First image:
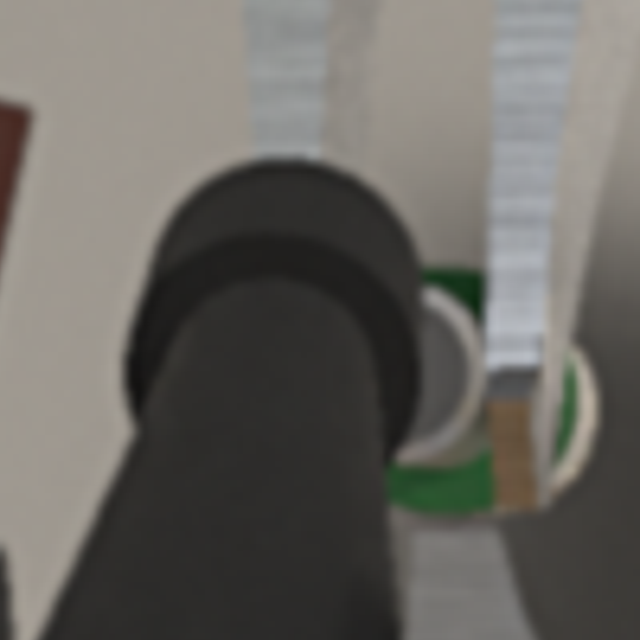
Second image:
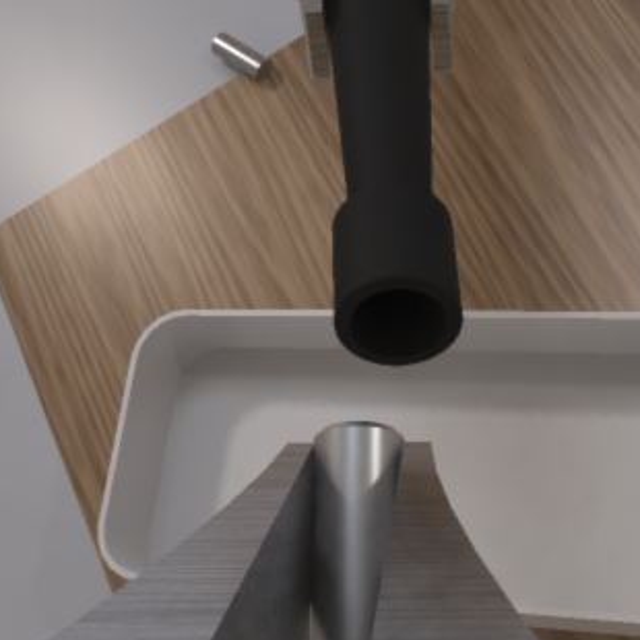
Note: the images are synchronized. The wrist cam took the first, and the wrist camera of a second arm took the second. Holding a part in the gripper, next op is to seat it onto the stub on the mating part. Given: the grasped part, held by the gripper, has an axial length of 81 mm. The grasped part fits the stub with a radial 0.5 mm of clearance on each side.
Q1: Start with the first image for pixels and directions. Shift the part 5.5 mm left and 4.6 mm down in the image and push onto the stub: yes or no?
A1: No. That move goes the wrong way. Swing the part's rear end 4 degrees left and 20 degrees up in the image, pivoting on its leading end. Move the part 5.5 mm right and 4.6 mm down in the image. Then push it straight on.
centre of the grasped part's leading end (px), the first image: [286, 290]
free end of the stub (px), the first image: [395, 371]
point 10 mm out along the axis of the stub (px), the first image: [380, 365]
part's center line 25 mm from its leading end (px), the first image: [266, 415]
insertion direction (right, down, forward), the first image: [0.05, -0.02, 1.00]
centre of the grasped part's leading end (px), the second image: [398, 324]
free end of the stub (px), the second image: [359, 432]
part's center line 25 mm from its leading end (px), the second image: [390, 199]
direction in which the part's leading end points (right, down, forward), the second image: [0.07, 0.82, -0.56]
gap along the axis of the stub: 13.6 mm
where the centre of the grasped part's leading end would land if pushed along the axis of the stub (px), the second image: [398, 421]
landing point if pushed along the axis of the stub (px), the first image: [312, 302]
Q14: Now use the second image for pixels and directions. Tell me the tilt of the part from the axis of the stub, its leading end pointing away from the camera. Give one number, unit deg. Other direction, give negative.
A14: -20
